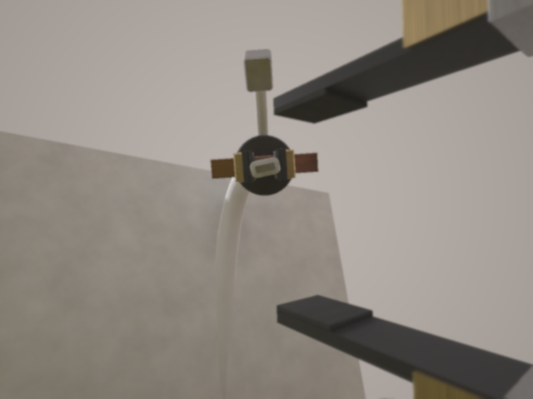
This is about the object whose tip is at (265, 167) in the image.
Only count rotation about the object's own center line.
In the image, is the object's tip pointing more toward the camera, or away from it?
toward
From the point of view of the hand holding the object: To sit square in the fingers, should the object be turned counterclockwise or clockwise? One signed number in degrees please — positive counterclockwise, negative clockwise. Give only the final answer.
9
